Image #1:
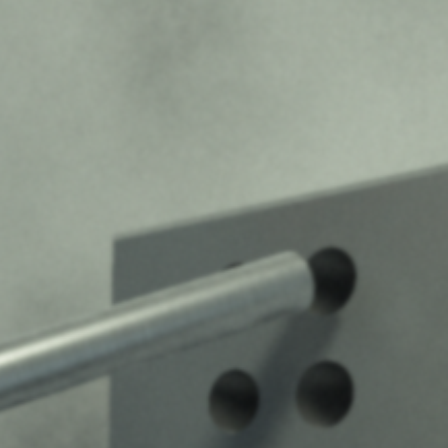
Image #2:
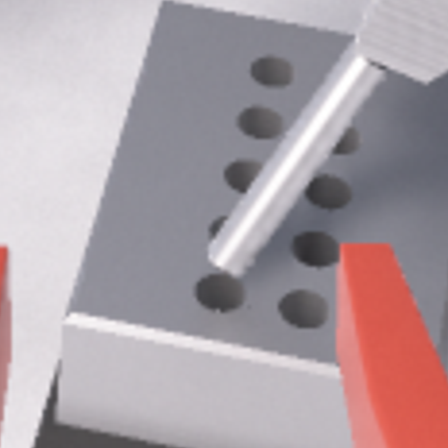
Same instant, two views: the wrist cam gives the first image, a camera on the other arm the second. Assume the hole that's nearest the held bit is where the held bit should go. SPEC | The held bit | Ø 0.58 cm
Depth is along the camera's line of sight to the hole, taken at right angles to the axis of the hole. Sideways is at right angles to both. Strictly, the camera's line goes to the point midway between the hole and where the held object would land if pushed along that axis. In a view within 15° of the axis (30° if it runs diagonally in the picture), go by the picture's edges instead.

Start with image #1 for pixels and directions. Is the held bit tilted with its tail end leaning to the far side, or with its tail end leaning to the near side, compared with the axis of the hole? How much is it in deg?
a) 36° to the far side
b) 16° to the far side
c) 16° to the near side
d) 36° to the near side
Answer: b

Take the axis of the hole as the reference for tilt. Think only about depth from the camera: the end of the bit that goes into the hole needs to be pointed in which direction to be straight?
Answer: Away from the camera

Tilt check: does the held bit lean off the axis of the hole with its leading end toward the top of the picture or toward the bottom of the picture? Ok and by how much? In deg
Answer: 27° up

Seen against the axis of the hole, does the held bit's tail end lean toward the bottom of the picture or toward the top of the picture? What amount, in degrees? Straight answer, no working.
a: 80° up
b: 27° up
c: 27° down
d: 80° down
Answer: c

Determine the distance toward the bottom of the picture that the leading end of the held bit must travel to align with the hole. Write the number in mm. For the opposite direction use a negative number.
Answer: -0.6

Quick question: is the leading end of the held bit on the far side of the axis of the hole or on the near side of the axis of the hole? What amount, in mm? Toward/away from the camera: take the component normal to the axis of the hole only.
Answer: 0.3 mm to the near side
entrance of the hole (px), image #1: [326, 281]
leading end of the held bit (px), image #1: [299, 280]
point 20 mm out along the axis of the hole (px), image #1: [199, 245]
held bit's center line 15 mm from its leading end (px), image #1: [165, 323]
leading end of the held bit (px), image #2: [224, 263]
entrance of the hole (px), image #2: [220, 292]
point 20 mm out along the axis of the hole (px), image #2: [236, 183]
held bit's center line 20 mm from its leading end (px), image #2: [308, 143]
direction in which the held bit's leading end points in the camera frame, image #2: [-0.51, 0.76, 0.39]
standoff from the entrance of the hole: 4.8 mm
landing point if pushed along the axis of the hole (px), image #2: [220, 289]
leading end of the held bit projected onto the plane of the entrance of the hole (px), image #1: [327, 287]

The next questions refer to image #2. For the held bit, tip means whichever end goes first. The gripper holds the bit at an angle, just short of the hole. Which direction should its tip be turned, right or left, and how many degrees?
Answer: Right, 24 degrees

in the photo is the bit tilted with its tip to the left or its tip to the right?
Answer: left
